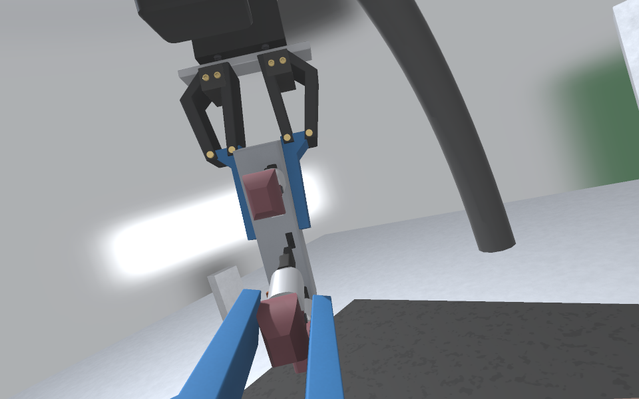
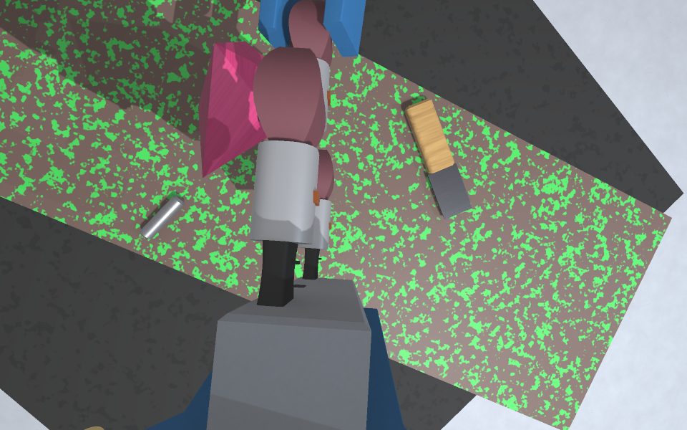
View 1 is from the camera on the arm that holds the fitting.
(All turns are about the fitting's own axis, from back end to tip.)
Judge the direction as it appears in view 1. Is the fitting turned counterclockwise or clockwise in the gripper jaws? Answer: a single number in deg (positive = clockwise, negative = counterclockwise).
-17.9
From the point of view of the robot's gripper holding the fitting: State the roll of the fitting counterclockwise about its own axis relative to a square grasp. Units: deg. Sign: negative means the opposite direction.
17.9
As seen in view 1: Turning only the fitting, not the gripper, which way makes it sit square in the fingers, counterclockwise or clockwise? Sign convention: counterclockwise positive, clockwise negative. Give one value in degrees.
-17.9
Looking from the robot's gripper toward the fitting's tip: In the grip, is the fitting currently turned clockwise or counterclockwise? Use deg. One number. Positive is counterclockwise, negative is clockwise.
17.9
